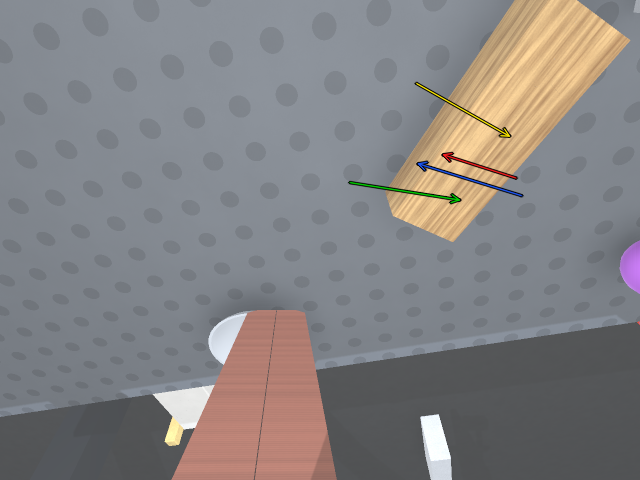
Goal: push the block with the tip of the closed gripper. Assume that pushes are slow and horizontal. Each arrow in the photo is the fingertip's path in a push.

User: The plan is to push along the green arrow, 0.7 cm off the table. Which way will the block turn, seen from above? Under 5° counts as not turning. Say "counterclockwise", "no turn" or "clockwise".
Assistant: counterclockwise
